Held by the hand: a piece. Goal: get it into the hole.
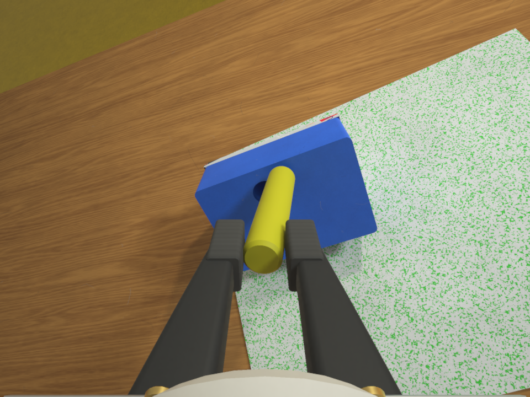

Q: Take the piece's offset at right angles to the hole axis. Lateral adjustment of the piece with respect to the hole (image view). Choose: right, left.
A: Left
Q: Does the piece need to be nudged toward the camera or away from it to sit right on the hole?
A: Away from it
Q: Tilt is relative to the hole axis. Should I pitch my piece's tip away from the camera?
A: No.
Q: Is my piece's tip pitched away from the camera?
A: Yes.
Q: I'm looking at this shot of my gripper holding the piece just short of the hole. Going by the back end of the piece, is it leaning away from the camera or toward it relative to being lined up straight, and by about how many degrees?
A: Toward the camera, 4.5°
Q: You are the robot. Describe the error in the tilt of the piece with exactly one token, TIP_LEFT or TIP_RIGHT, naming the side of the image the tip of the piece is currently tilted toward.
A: TIP_RIGHT
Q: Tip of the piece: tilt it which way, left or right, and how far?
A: 6.7° to the left
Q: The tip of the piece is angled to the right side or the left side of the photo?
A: It is angled to the right side.
